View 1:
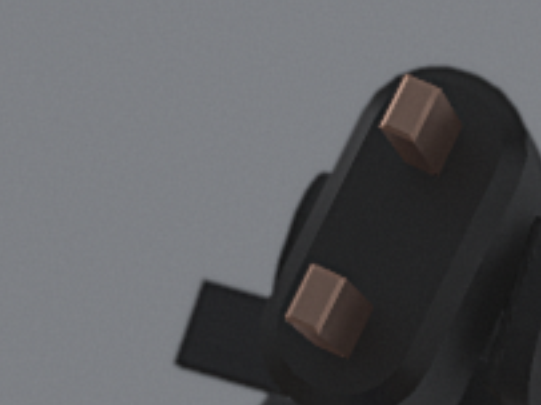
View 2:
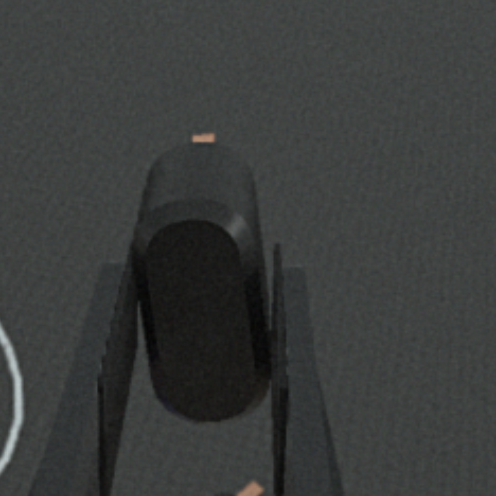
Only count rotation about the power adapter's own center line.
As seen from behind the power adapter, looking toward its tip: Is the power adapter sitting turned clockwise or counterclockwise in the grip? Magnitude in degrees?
counterclockwise, 8°

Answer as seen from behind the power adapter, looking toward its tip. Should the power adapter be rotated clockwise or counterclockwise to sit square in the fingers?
clockwise

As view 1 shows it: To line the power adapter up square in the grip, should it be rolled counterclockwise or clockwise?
counterclockwise

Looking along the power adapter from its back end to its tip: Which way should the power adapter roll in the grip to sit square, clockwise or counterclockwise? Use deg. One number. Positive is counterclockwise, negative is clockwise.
-8
